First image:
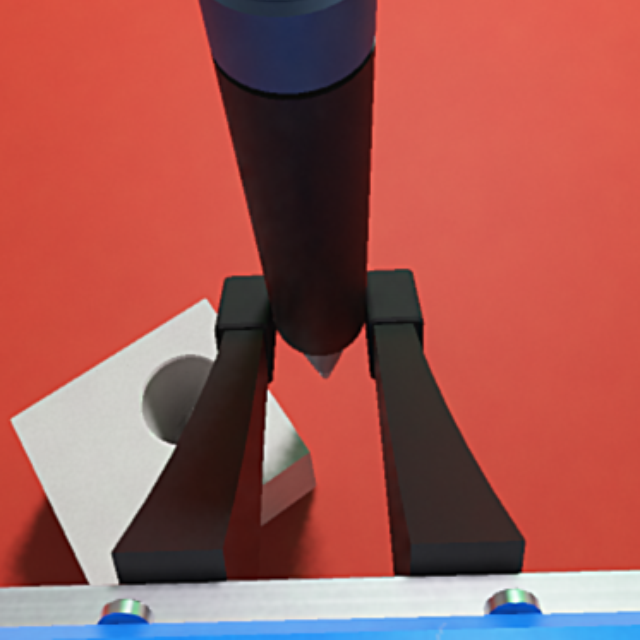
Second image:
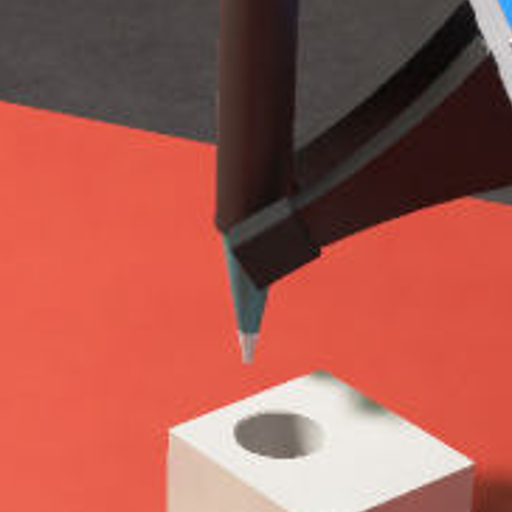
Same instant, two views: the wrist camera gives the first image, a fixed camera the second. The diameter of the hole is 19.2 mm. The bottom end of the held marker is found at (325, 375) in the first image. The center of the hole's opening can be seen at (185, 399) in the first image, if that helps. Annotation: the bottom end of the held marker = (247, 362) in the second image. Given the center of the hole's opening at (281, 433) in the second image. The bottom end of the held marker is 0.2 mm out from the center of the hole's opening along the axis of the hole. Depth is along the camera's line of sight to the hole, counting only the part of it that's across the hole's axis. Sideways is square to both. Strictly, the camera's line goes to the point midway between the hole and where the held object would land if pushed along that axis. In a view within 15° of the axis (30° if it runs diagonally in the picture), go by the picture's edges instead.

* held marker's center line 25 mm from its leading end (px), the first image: (321, 331)
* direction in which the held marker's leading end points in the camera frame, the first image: [0.06, 0.49, 0.87]
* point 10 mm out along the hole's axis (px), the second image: (283, 392)
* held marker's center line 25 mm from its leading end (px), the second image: (251, 261)
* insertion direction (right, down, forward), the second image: [0.02, 0.83, 0.56]
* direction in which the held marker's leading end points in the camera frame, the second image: [0.02, 0.82, 0.57]
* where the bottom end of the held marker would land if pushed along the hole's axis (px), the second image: (247, 363)
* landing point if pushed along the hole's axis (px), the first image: (325, 375)
